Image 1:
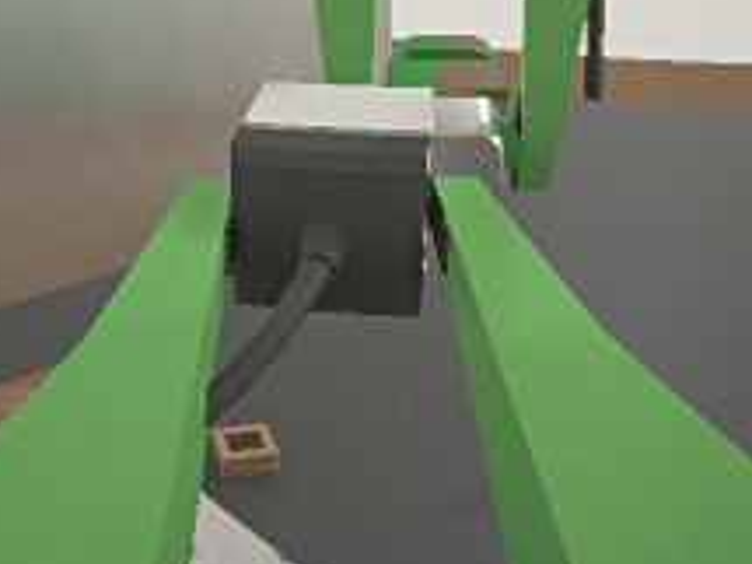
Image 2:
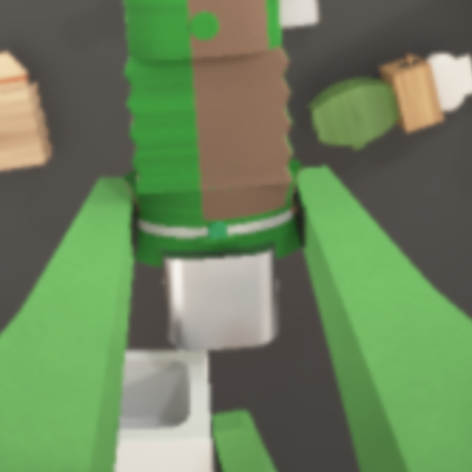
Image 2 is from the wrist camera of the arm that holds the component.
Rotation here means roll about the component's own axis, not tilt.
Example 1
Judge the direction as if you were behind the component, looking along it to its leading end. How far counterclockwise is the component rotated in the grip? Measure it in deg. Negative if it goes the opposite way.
0
